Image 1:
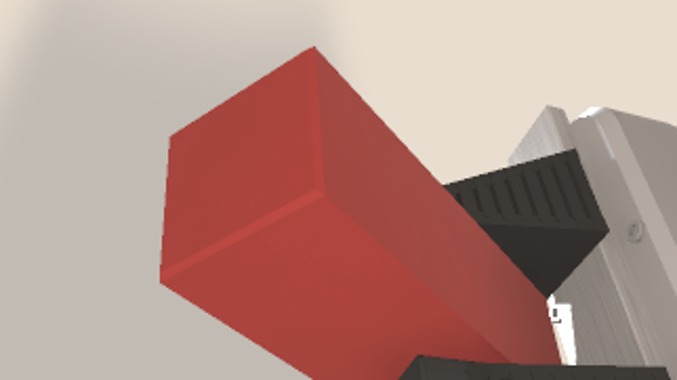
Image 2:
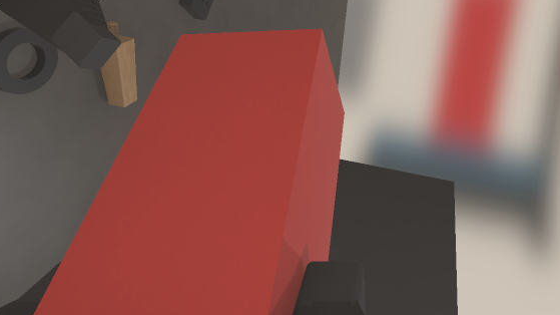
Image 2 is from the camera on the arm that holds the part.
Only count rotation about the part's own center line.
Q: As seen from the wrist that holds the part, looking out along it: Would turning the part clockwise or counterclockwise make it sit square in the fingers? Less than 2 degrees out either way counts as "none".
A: clockwise
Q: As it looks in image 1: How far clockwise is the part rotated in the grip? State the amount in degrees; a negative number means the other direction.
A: 3
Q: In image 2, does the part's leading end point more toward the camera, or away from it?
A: away
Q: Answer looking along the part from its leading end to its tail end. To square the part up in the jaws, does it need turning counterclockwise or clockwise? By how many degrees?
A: 3 degrees counterclockwise
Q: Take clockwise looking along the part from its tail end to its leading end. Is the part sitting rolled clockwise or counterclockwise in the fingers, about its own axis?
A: counterclockwise
